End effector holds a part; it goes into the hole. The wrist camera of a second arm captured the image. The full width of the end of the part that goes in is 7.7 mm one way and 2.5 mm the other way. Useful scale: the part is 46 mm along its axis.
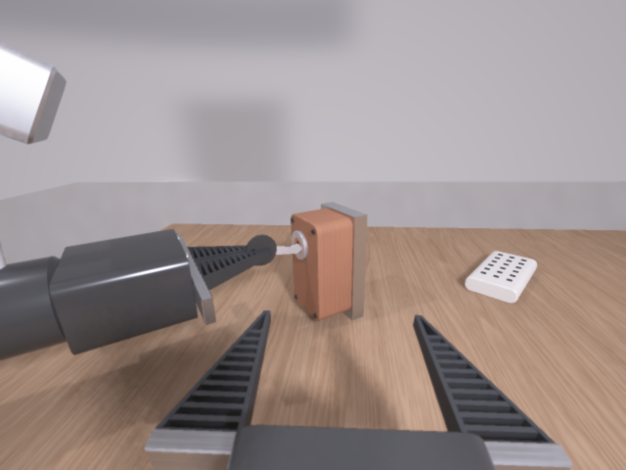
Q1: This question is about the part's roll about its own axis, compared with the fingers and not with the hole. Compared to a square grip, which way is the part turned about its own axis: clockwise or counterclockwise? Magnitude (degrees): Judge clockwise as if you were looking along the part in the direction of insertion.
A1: Hard to tell from this view: somewhere between 23 degrees clockwise and 26 degrees counterclockwise. I'd look again from closer, or from another side.

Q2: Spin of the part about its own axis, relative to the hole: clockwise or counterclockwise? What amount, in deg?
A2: Can't tell exactly from this view: somewhere between 39 degrees clockwise and 10 degrees counterclockwise. A closer look or another angle would help.

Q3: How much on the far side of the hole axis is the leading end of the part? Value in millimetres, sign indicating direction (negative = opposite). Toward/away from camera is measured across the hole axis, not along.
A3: -7.0

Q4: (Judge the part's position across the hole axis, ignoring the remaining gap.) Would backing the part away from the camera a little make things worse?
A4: No
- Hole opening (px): (297, 245)
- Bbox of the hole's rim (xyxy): [296, 240, 299, 250]
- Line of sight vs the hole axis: 66 degrees
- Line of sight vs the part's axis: 61 degrees
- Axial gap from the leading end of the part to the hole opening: 1.1 mm
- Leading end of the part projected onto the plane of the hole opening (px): (302, 247)
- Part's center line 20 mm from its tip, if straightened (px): (278, 253)
